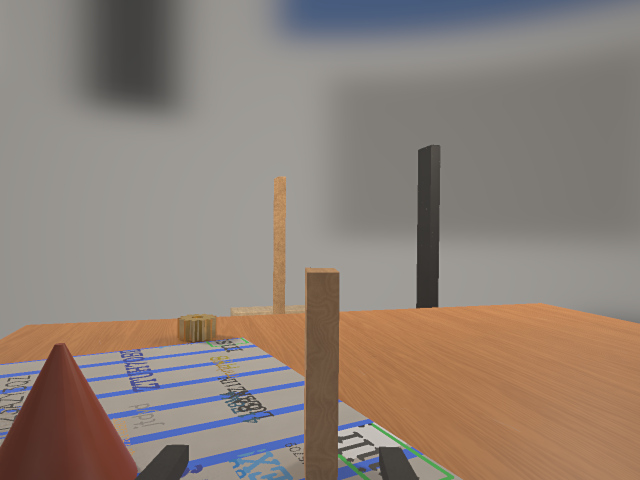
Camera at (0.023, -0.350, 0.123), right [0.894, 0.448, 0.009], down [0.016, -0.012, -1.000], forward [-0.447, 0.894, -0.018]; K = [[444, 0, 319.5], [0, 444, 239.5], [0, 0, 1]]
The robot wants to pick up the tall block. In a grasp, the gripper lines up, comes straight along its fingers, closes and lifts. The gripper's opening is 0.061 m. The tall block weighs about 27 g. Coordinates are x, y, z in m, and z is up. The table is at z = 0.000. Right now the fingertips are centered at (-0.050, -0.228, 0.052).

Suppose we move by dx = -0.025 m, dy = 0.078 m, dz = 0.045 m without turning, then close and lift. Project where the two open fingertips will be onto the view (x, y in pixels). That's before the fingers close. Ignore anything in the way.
(262, 284) and (383, 285)

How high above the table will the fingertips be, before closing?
0.097 m

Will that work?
Yes.

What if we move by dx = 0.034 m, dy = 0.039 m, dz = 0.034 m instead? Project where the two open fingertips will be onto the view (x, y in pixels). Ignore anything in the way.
(336, 335) and (503, 337)

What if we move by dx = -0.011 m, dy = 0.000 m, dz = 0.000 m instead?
(163, 445) and (347, 446)

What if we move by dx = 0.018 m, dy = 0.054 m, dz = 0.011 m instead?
(315, 380) and (464, 381)
